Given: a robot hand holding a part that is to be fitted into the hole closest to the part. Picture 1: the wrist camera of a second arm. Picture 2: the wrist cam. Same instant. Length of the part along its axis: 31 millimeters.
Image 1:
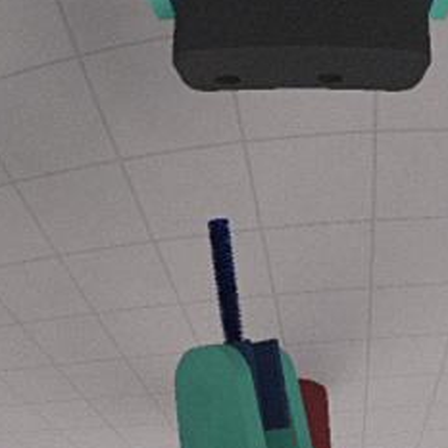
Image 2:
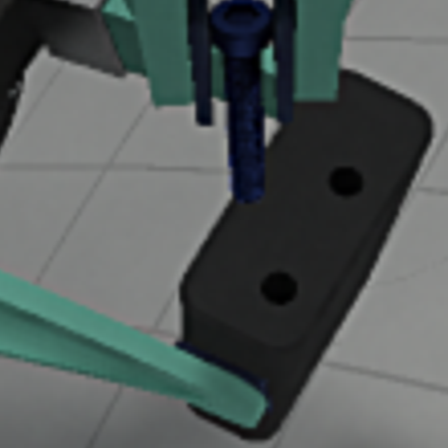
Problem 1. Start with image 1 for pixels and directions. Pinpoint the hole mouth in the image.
(227, 79)

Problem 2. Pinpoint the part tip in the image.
(218, 221)

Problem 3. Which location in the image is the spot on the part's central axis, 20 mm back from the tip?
(232, 333)

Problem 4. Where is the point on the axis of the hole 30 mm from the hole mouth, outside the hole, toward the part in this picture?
(225, 229)

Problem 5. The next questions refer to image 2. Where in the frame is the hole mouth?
(279, 288)

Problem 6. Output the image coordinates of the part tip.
(248, 191)

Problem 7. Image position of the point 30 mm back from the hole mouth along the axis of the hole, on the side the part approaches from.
(296, 208)

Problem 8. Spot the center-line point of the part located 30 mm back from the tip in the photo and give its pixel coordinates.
(241, 20)

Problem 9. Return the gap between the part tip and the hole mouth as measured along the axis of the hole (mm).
29 mm

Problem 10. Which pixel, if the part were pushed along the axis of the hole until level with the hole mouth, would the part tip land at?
(239, 271)

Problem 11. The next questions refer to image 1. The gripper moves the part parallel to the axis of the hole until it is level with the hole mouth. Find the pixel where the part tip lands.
(220, 68)

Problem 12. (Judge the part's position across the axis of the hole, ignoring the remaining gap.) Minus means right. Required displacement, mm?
-1 mm

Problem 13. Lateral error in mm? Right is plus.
-1 mm

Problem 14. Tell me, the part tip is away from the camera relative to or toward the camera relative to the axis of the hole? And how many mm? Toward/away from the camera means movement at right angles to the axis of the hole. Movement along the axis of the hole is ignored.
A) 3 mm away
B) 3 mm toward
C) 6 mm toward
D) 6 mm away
C

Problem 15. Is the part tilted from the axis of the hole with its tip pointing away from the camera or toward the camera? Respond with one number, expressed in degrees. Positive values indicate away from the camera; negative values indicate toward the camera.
10

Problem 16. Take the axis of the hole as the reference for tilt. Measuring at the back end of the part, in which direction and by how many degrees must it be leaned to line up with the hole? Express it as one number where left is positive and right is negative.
+7°

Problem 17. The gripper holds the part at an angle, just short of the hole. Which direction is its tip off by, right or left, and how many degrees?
Left, 7 degrees

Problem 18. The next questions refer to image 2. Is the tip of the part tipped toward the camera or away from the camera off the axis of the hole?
toward

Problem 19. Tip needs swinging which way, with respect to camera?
Away from the camera.

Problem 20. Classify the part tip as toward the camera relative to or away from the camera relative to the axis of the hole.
away

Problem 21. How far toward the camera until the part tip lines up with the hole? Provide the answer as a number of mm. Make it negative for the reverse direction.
2
